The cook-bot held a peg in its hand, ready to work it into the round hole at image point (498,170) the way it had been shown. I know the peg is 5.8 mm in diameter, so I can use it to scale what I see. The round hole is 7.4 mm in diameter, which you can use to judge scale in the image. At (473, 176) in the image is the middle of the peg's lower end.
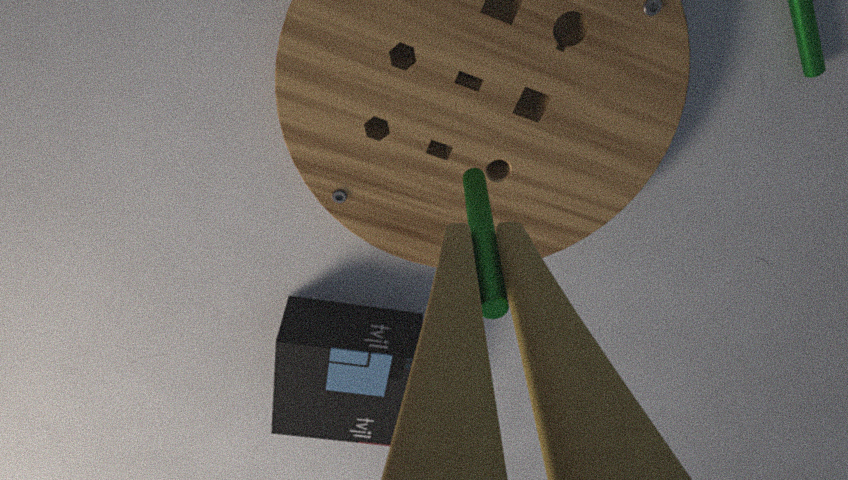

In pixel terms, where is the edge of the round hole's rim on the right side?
(510, 168)
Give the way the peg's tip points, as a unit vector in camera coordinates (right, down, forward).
[-0.01, -0.58, 0.82]
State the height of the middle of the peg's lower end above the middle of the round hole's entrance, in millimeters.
35 mm
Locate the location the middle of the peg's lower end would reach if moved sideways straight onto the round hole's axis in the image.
(512, 231)
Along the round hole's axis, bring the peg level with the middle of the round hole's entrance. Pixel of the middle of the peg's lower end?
(465, 121)
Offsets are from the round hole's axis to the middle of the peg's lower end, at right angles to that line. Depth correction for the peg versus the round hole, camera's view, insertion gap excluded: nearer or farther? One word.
farther
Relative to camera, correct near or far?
Far
